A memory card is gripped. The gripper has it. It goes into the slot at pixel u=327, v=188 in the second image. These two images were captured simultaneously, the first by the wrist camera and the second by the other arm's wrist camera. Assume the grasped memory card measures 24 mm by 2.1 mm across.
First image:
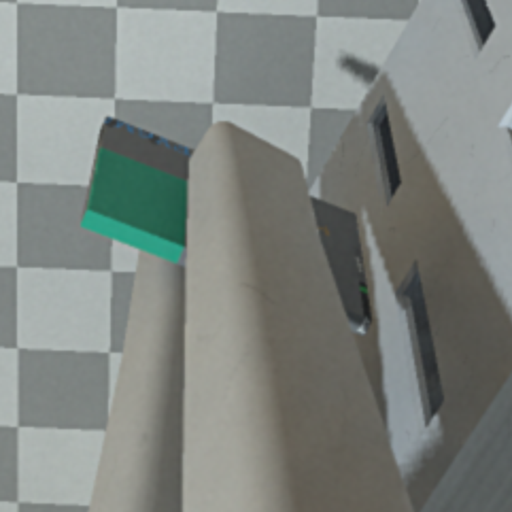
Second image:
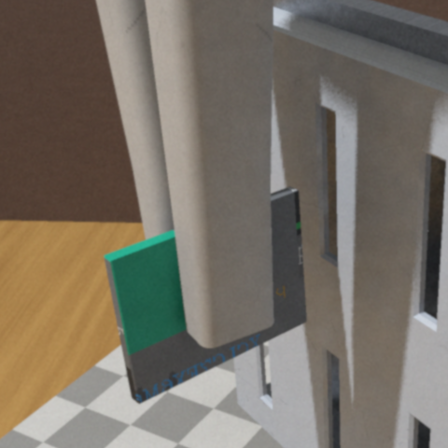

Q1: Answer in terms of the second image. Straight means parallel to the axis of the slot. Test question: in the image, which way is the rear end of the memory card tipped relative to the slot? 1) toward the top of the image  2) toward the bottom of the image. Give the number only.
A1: 2
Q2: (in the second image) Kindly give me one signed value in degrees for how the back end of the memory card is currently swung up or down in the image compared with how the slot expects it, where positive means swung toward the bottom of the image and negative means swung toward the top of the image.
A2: +2°
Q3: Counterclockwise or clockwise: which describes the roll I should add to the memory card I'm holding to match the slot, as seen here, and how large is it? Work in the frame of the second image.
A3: Clockwise, 2°.
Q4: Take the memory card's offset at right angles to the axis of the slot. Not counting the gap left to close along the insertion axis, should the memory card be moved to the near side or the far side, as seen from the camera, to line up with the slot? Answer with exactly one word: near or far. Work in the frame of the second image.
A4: near
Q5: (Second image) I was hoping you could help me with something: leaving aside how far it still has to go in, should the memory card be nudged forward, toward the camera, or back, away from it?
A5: forward
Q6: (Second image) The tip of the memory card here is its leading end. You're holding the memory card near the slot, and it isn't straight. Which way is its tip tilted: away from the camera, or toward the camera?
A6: away
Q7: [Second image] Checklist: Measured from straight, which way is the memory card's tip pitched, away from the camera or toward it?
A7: The tip is pitched 3° away from the camera.
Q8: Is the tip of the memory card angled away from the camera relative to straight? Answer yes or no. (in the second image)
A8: yes
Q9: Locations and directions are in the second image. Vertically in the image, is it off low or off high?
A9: Low
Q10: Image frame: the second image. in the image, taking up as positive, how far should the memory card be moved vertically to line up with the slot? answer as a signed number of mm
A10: +9 mm
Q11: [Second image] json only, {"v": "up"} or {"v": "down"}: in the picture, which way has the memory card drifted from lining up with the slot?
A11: {"v": "down"}
